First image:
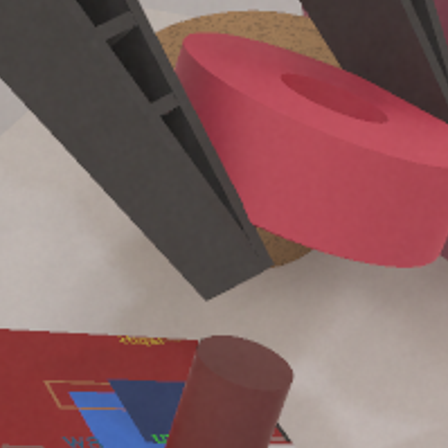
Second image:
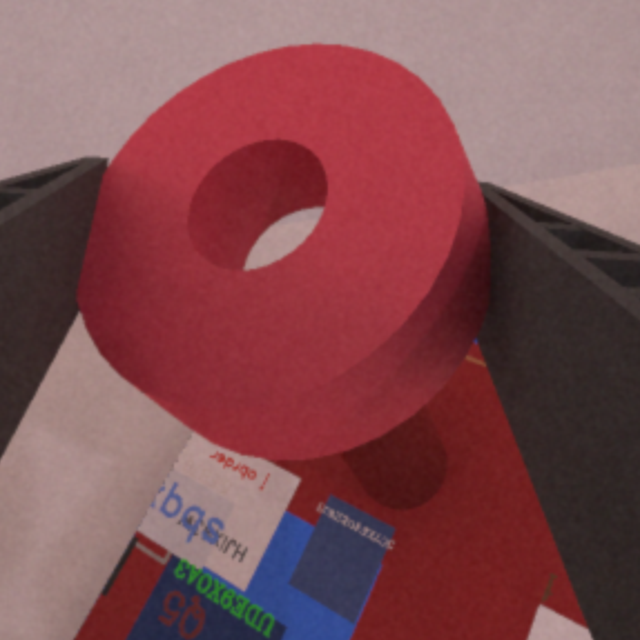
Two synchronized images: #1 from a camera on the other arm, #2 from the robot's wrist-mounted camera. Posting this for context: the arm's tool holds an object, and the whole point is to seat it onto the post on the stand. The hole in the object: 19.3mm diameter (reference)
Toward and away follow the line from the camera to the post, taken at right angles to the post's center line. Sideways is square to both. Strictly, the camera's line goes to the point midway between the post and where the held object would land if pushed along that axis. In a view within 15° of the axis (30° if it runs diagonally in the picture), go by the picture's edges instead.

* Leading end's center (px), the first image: (298, 196)
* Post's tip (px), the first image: (245, 362)
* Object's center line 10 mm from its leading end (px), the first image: (318, 141)
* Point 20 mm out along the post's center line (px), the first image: (278, 267)
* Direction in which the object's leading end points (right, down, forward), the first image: [-0.36, 0.80, 0.48]
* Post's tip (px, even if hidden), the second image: (350, 370)
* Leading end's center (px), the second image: (305, 267)
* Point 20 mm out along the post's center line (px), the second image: (319, 315)
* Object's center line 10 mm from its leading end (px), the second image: (278, 231)
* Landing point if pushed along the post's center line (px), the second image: (360, 369)
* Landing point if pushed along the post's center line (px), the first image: (240, 364)
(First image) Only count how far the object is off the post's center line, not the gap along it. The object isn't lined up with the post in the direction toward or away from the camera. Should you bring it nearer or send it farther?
Farther
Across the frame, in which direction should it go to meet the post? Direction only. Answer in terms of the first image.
right
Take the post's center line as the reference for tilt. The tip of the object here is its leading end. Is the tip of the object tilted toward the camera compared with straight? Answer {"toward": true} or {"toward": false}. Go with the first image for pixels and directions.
{"toward": true}
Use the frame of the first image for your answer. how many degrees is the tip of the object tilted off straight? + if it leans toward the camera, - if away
+5°
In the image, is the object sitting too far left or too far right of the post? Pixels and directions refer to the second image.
Right
